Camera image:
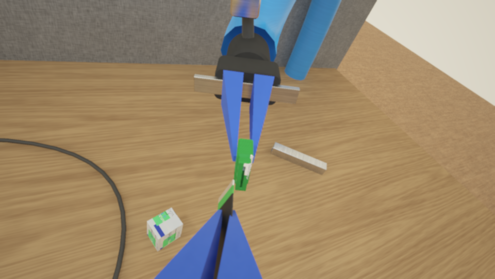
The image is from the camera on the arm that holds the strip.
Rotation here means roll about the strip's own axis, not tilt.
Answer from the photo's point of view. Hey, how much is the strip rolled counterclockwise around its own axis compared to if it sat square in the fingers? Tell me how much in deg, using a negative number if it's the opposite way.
-27.8
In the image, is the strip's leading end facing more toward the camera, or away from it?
away
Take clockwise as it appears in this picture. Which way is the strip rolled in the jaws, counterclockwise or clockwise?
clockwise
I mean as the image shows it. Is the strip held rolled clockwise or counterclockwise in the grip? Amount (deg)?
27.8 degrees clockwise
